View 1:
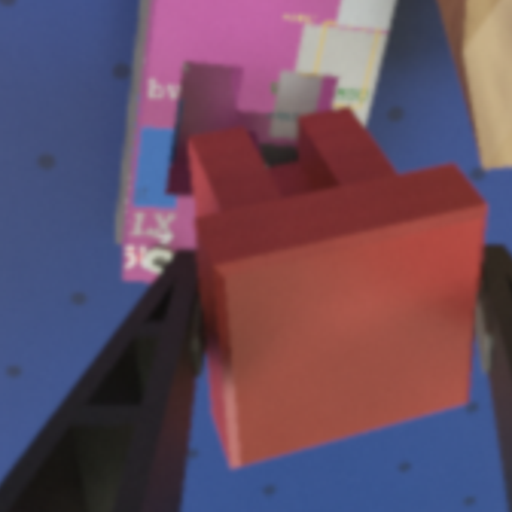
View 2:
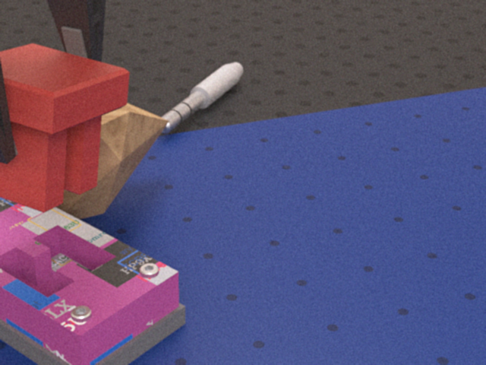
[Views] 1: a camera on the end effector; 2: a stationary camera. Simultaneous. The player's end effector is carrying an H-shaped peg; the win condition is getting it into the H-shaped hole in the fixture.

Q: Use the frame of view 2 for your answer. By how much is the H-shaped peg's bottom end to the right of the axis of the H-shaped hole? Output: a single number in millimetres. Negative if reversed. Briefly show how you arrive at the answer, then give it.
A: Leading end at [36, 188], H-shaped hole at [53, 259]
Gap along the axis ≈ 20.8 mm
Pushed straight in, it lands at [43, 253]
Its miss has a component of 8.5 px left
Scale that way ≈ 3.69 px/mm
Offset = 8.5 / 3.69 = 2.3 mm
So: -2.3
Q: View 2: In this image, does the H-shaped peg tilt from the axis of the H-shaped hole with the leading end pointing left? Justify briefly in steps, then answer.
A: Leading end at [36, 188]
30 mm back along its center line: [41, 80]
If it were straight, that would be at [25, 85]
The difference has a component of 16.5 px right
At about 4.04 px/mm, that's 16.5 / 4.04 = 4.1 mm
Its back end leans asin(4.1 / 30) = 8° that way, so its leading end points left
So: yes
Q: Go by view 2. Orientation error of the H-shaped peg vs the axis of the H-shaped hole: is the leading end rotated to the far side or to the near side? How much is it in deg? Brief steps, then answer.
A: If it were straight, the H-shaped peg would be seen about 60° from end-on
It's seen about 66° from end-on
Its back end leans 66 - 60 = 6° to the far side, so its leading end points to the near side
So: near side, 6°
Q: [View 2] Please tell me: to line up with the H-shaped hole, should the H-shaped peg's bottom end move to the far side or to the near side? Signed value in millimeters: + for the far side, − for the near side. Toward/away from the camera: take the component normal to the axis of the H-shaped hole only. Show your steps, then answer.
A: View 2: leading end at [36, 188], H-shaped hole at [53, 259]
View 1: leading end at [272, 186], H-shaped hole at [250, 136]
Let g be the gap along the axis, d the offset away from view 2's camera, and s the offset to the right in view 2
s ≈ -2.3 mm
In view 2 it looks 19.1 mm out along the axis: 0.82 g + 0.57 d = 19.1
In view 1 it looks 7.5 mm out along the axis: 0.52 g - 0.48 d + 0.71 s = 7.5
Solving: g = 20.8 mm, d = 3.5 mm
So: -3.5
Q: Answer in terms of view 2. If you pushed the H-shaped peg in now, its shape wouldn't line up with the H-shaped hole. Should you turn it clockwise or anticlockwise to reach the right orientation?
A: Turn it clockwise.
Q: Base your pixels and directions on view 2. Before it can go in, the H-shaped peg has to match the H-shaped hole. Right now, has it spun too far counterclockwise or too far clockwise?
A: counterclockwise
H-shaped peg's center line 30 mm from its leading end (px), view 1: [345, 324]
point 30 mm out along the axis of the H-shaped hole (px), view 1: [273, 249]
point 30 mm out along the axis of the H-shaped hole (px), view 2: [43, 163]
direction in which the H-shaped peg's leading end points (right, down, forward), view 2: [-0.12, 0.92, 0.37]
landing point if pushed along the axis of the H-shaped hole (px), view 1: [256, 114]
